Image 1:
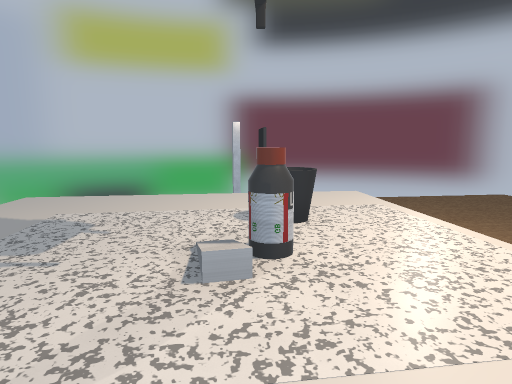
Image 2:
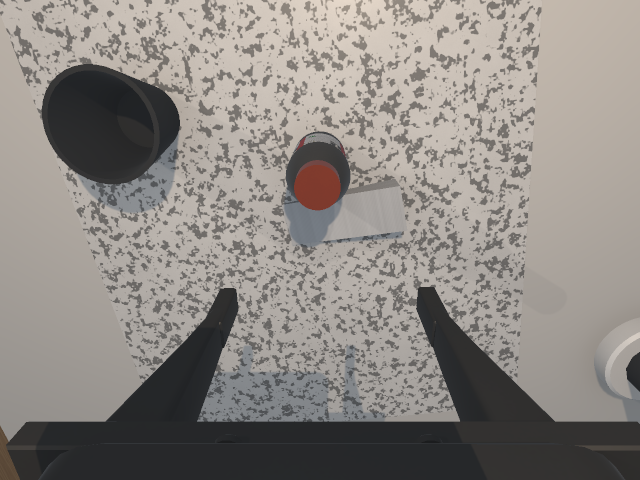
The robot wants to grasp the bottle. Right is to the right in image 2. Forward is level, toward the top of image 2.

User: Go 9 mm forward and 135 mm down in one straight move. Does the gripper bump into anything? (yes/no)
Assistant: no
